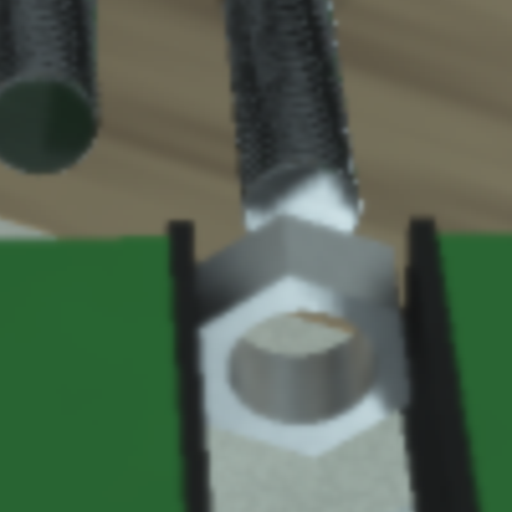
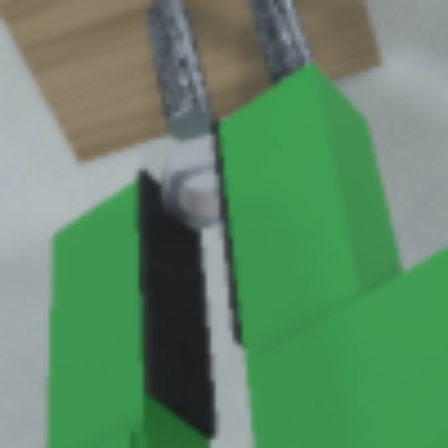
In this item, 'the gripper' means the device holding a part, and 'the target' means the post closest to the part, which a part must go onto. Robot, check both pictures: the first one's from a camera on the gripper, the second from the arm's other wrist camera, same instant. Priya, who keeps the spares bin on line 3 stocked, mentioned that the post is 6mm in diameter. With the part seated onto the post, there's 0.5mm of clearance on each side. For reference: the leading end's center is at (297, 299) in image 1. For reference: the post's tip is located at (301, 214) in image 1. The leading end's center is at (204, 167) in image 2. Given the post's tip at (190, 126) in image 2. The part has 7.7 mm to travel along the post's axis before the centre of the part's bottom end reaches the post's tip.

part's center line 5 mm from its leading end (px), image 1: (301, 367)
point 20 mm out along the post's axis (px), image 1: (328, 446)
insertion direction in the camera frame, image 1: [0.04, -0.49, 0.87]
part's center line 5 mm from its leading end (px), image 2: (207, 195)
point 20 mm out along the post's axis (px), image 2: (215, 247)
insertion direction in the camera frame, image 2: [-0.07, -0.66, 0.74]
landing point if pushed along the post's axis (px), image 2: (194, 123)
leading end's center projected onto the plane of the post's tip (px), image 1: (287, 215)

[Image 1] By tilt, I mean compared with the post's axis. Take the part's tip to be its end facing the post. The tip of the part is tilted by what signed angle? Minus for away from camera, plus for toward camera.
+6°

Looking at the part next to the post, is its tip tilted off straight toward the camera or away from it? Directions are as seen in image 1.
Its tip is tilted off toward the camera.

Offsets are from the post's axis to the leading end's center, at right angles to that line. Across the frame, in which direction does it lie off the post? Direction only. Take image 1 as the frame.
left

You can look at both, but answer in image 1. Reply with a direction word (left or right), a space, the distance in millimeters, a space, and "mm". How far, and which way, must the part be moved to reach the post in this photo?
right 0.7 mm

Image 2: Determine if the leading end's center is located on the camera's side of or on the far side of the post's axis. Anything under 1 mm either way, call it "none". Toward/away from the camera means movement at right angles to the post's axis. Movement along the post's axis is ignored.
none
